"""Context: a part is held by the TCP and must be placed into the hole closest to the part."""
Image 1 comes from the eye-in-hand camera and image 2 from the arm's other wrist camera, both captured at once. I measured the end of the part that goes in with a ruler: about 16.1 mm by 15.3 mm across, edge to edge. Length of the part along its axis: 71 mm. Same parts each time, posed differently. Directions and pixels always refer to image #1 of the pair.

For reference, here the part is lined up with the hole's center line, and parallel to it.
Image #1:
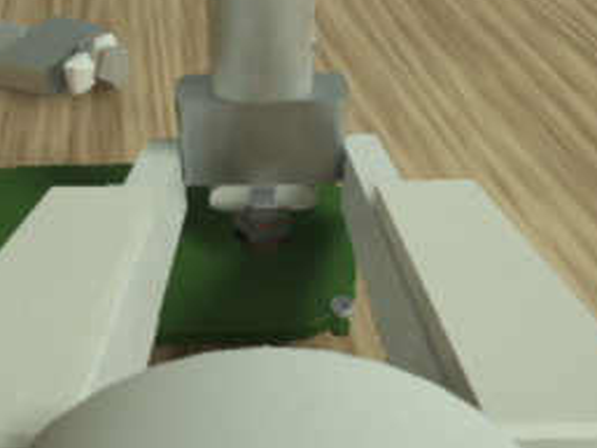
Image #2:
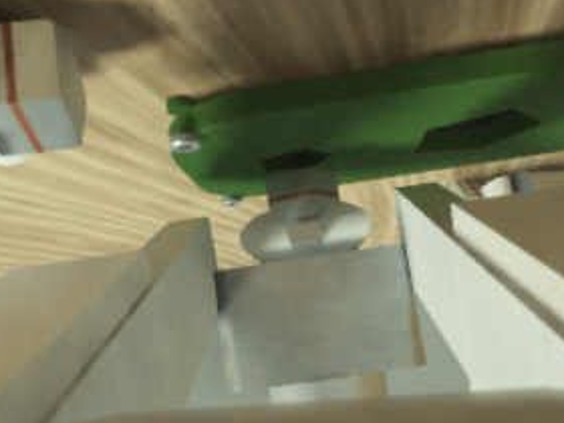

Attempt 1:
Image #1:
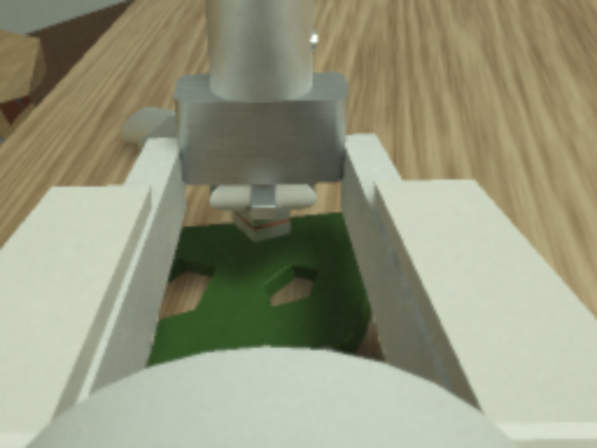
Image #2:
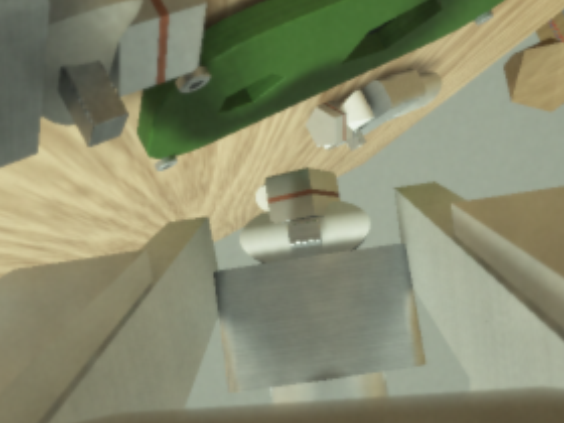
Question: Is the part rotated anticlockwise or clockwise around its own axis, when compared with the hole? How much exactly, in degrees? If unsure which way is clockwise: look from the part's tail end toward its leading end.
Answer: Anticlockwise, 19.2 degrees
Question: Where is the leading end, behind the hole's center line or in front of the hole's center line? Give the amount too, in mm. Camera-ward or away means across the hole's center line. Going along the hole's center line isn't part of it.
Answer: Behind, 2 mm

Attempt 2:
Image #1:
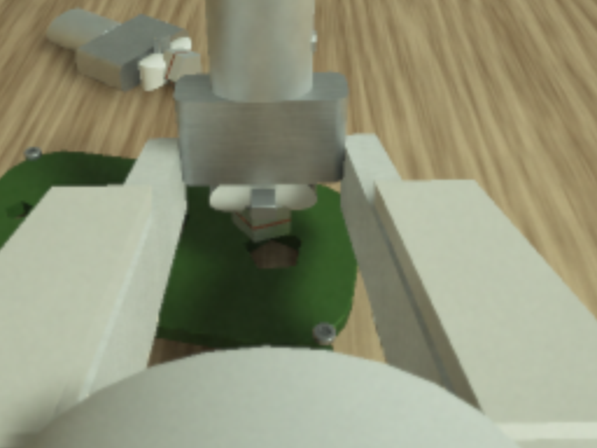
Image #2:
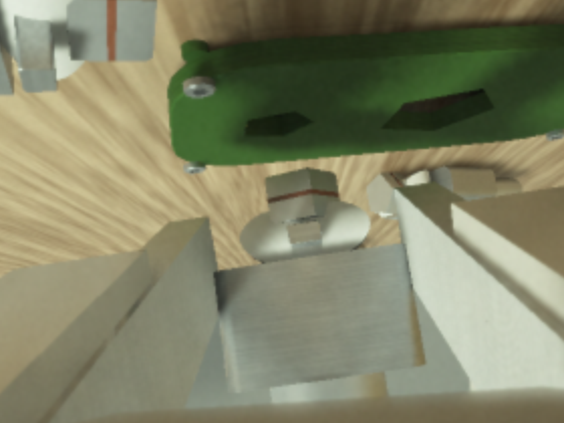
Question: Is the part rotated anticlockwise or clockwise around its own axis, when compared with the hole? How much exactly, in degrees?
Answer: Anticlockwise, 13.2 degrees
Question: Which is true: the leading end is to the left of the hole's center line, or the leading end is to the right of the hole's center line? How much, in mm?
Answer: Left, 3 mm
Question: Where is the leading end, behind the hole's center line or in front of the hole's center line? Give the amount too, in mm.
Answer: In front, 4 mm

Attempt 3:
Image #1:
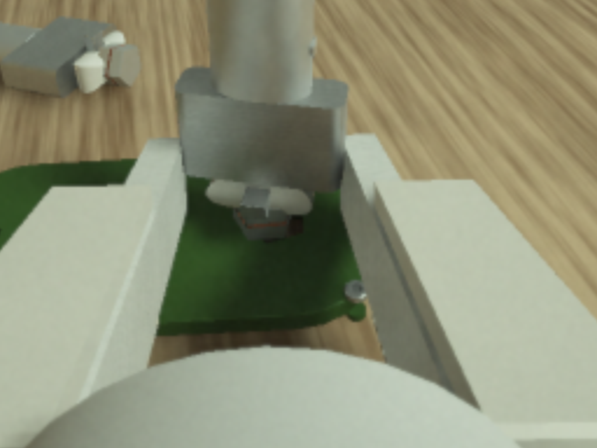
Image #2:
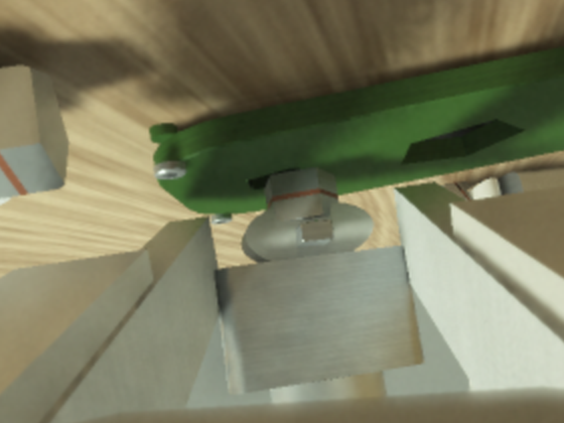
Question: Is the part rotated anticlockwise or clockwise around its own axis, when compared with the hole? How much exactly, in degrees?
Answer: Clockwise, 12.5 degrees
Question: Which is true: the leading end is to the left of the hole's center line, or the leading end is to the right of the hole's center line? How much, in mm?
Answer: Left, 4 mm
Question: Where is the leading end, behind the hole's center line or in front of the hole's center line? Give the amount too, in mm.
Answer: In front, 1 mm

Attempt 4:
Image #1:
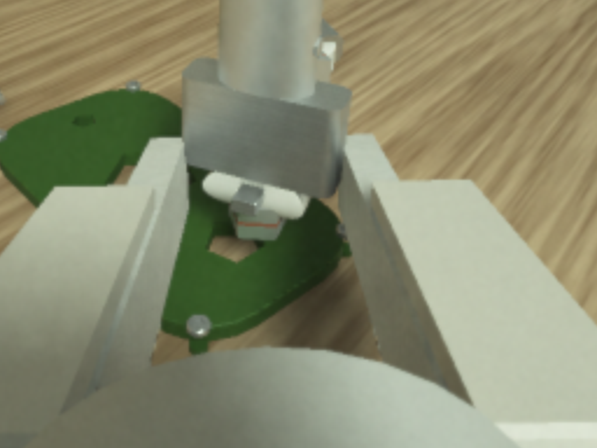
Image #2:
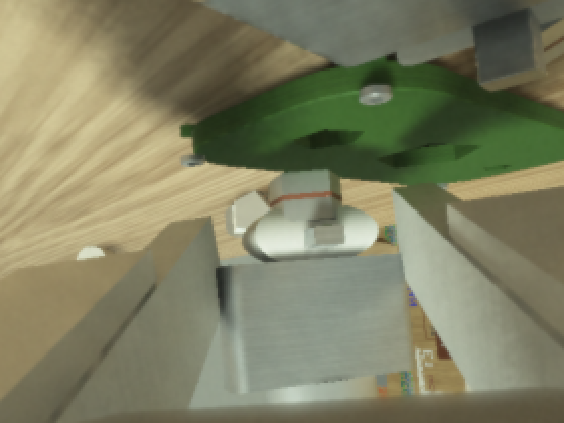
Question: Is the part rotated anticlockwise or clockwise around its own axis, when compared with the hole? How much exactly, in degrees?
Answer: Anticlockwise, 27.1 degrees
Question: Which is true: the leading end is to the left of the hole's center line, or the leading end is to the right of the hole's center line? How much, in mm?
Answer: Right, 6 mm
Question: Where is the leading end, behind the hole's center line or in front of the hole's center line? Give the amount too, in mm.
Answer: In front, 3 mm

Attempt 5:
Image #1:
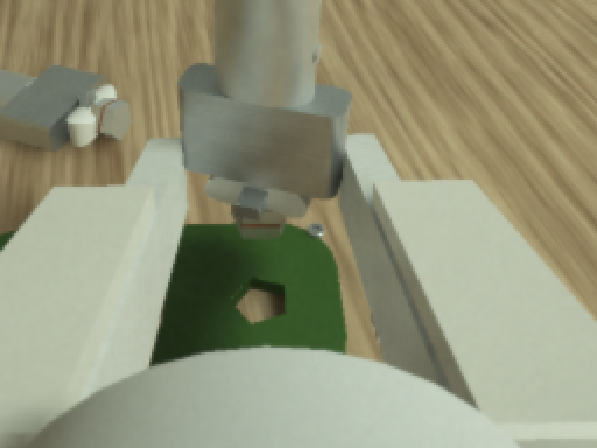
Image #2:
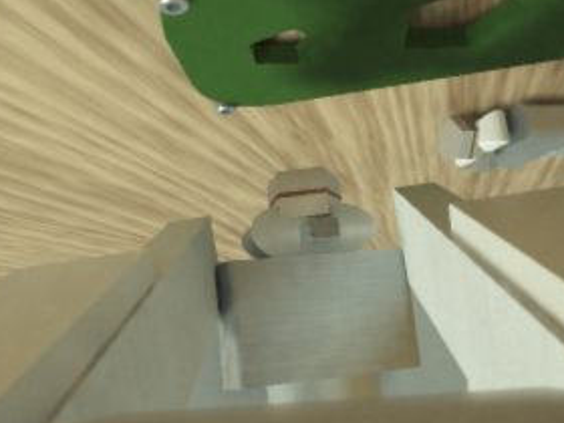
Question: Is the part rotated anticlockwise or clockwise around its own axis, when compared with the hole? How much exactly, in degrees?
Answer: Clockwise, 17.8 degrees
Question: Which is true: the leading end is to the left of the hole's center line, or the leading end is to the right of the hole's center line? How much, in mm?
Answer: 0 mm
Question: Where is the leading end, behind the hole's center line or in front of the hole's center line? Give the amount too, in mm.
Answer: Behind, 2 mm
